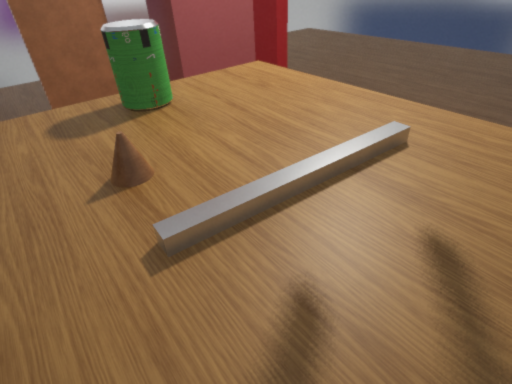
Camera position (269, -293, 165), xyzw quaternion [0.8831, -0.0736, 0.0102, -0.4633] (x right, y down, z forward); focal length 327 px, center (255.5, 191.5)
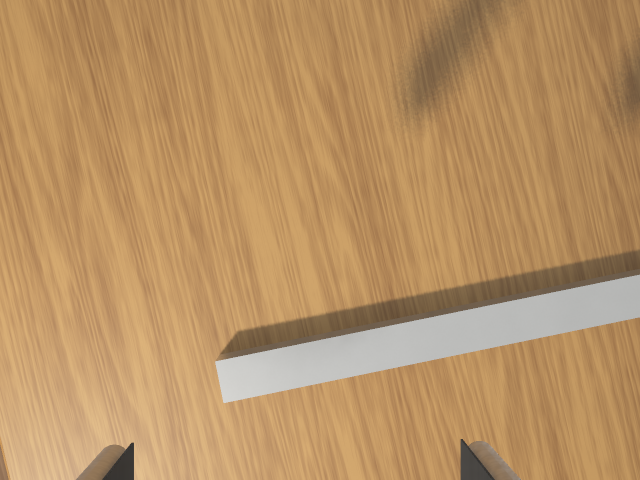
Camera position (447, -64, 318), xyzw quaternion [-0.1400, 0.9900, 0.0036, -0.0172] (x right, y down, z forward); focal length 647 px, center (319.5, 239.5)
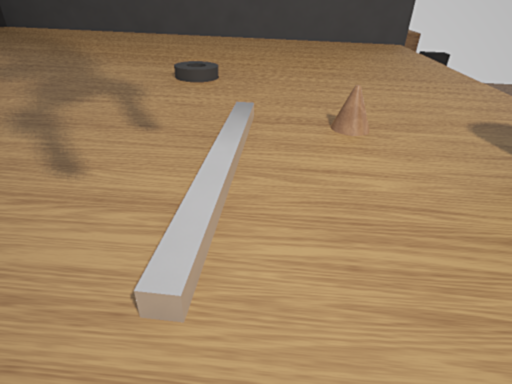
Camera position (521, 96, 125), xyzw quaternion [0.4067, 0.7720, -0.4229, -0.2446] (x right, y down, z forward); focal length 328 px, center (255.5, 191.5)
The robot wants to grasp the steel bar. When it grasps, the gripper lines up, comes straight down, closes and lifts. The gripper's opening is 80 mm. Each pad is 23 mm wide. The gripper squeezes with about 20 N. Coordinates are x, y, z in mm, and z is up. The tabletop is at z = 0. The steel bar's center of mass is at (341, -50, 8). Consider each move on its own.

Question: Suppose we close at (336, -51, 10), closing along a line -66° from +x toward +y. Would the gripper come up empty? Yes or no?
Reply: No

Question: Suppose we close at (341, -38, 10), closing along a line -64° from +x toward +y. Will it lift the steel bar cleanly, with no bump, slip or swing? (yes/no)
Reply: yes

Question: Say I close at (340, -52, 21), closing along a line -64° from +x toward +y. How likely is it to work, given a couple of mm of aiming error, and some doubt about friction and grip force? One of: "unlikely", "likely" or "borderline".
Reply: unlikely

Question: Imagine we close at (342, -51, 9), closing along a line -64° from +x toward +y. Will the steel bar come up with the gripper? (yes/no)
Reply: yes

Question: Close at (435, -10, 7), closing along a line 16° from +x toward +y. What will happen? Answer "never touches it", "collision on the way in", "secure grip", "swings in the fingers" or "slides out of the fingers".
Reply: collision on the way in

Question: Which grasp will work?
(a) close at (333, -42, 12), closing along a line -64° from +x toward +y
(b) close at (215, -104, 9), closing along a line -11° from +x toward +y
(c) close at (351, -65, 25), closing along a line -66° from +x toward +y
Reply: (a)

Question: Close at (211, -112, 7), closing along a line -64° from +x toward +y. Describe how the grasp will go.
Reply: It swings in the fingers, since they grip too far from its center of mass.

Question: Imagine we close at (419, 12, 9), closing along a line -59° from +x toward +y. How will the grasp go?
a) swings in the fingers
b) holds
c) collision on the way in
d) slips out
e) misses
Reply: a

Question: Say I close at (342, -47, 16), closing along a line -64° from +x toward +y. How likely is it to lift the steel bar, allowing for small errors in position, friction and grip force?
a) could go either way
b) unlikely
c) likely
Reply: a
